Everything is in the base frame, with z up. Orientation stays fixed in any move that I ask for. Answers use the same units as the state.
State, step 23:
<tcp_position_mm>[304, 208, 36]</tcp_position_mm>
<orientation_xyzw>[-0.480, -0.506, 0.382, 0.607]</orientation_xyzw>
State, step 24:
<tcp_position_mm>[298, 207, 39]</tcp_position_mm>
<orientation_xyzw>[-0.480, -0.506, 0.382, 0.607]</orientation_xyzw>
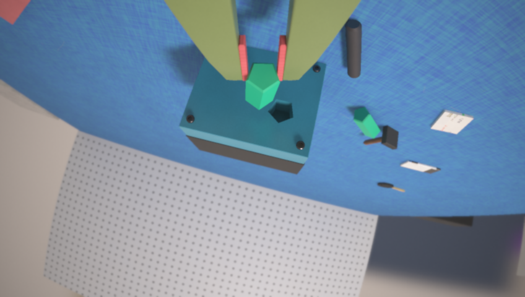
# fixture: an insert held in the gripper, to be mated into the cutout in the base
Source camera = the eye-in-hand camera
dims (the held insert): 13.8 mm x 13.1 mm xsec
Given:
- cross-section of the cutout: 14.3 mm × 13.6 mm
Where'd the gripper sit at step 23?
[304, 208, 36]

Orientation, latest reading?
[-0.480, -0.506, 0.382, 0.607]
